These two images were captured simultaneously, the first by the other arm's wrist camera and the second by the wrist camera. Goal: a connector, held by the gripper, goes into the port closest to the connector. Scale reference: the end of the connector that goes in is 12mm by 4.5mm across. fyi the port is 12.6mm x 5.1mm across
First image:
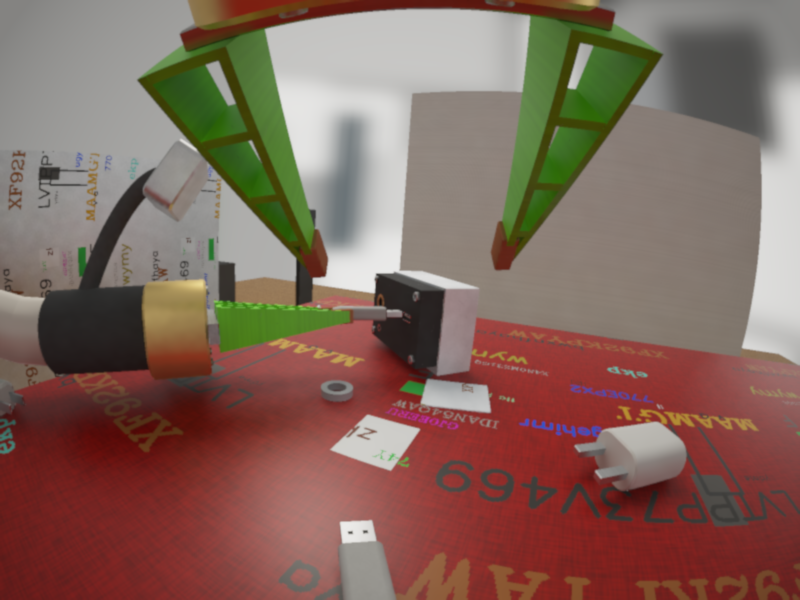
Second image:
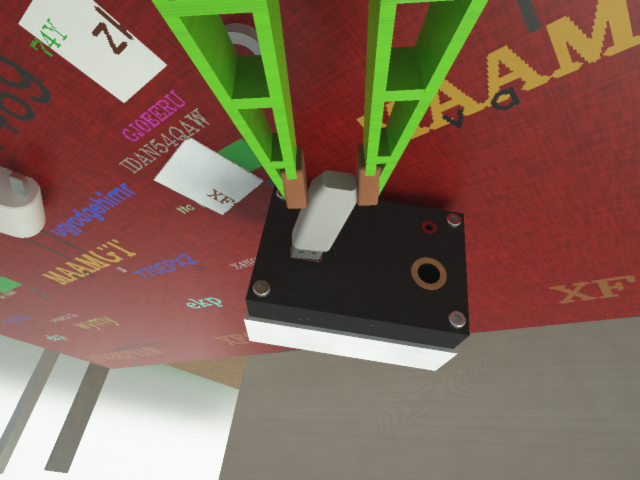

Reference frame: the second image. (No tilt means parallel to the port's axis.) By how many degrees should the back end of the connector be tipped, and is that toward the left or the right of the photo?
10°, toward the left.

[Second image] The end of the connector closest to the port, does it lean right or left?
It leans left.

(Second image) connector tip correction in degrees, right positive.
10

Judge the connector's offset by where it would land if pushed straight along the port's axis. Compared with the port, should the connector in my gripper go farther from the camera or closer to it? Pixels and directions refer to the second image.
It should go farther from the camera.

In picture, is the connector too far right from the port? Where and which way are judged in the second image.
No

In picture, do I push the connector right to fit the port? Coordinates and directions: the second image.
Yes

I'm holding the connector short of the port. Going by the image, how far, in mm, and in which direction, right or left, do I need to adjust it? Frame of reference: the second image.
1 mm, right

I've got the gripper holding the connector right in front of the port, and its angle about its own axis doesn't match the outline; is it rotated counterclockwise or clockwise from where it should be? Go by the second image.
It's rotated 9° counterclockwise from where it should be.

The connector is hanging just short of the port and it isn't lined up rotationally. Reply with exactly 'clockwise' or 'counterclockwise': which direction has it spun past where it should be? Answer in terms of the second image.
counterclockwise
